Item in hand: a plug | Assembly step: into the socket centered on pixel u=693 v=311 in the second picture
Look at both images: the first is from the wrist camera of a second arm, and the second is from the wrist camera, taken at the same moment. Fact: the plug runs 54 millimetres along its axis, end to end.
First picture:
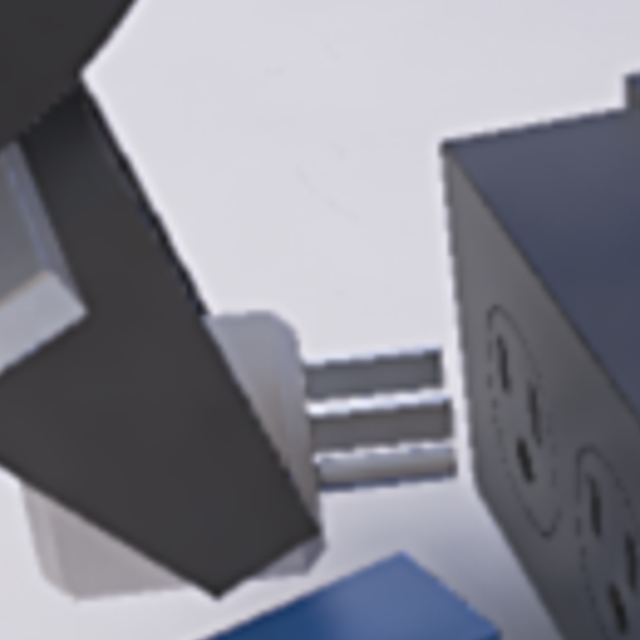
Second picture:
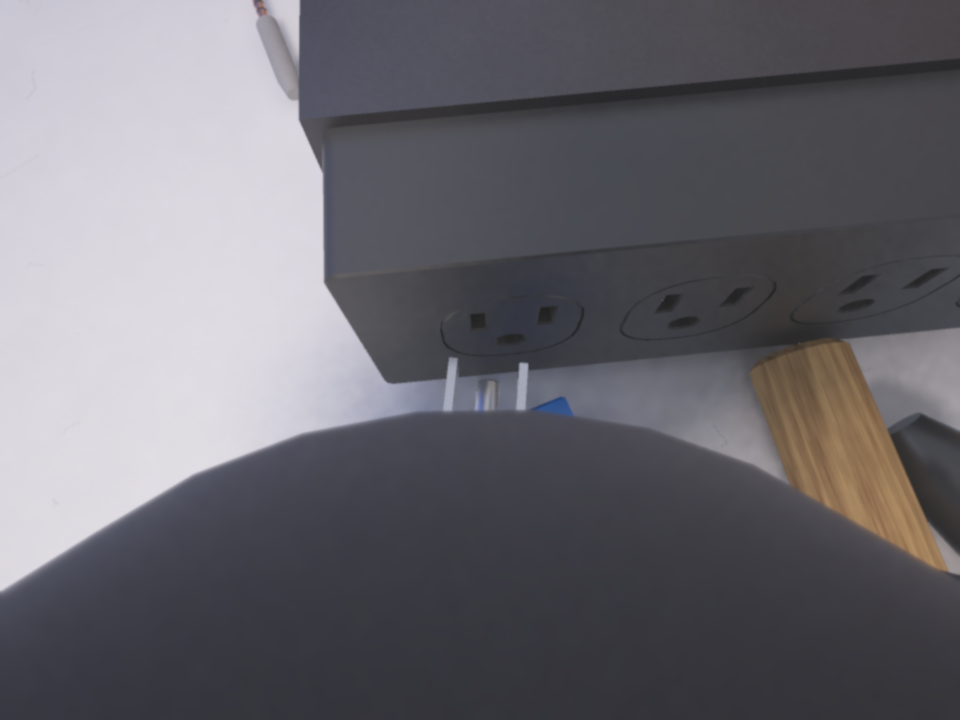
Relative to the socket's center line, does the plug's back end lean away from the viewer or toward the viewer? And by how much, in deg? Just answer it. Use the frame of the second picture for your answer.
3 degrees toward
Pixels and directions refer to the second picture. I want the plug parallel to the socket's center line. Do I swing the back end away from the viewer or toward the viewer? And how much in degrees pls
3 degrees away
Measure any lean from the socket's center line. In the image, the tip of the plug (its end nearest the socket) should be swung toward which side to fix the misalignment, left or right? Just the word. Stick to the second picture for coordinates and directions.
left
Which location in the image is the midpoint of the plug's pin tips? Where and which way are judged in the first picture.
(452, 424)
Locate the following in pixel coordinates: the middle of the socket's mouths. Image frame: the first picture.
(615, 570)
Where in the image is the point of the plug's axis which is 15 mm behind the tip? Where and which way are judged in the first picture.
(338, 436)
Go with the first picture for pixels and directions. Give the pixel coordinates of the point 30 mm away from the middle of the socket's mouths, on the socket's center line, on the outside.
(374, 629)
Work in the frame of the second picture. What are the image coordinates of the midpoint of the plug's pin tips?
(488, 372)
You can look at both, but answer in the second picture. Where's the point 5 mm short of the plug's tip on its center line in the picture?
(486, 397)
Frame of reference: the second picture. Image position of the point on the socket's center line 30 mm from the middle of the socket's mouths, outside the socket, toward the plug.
(730, 464)
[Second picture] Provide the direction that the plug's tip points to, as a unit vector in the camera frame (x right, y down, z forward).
[0.09, -0.94, 0.33]
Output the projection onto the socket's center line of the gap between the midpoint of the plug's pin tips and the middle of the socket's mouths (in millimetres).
8.0
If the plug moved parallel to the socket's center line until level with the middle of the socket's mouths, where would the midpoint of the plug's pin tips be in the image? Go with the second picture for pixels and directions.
(484, 334)
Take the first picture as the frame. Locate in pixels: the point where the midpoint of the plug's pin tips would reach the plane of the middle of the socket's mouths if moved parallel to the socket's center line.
(509, 411)
